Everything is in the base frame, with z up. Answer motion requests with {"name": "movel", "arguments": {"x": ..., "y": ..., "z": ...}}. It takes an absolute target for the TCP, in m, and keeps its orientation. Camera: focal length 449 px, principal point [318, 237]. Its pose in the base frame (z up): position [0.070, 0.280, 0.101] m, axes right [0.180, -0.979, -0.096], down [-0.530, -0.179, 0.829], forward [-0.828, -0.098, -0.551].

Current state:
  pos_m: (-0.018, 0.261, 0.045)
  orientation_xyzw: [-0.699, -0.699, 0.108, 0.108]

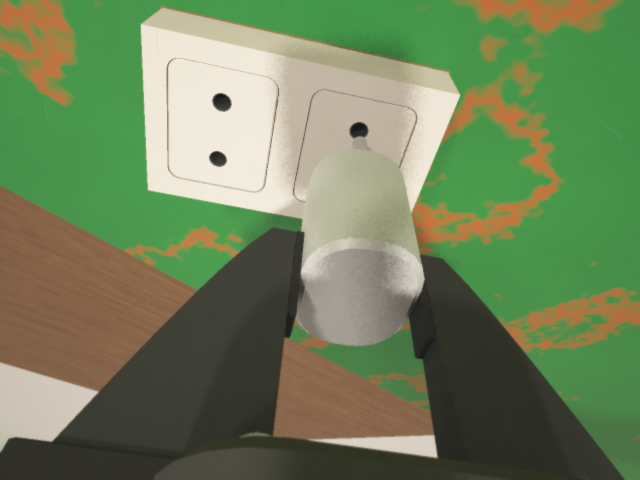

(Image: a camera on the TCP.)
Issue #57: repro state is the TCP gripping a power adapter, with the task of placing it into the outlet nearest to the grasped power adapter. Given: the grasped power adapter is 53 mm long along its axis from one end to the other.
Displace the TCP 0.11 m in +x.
{"name": "movel", "arguments": {"x": 0.092, "y": 0.261, "z": 0.045}}
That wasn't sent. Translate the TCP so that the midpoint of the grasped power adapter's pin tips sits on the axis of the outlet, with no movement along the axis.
{"name": "movel", "arguments": {"x": -0.018, "y": 0.261, "z": 0.045}}
